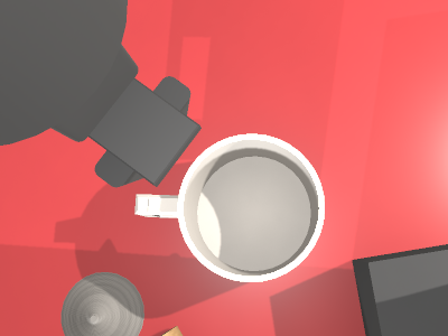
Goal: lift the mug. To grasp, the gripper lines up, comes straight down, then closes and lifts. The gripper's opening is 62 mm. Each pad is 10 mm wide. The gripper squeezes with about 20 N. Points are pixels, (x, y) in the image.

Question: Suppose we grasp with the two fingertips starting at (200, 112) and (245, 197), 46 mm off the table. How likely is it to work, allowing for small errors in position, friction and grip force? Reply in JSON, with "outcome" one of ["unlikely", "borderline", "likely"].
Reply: {"outcome": "likely"}
